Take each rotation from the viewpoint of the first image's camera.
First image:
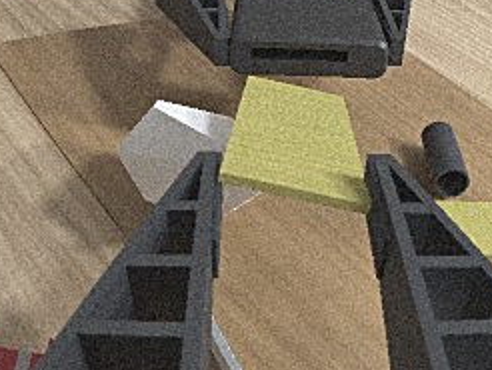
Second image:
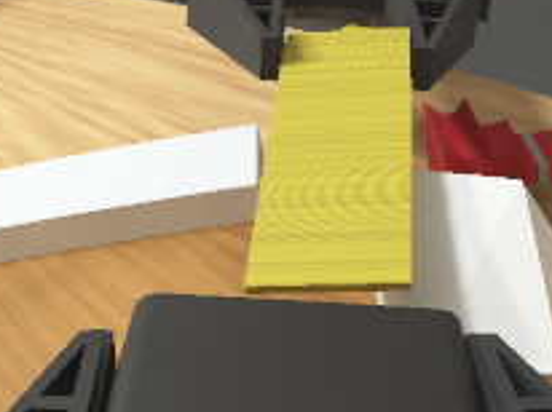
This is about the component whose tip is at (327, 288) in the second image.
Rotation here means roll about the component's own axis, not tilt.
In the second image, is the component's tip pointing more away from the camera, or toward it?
Toward

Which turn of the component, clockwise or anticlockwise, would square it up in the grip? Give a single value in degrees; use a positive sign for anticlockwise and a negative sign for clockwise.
11
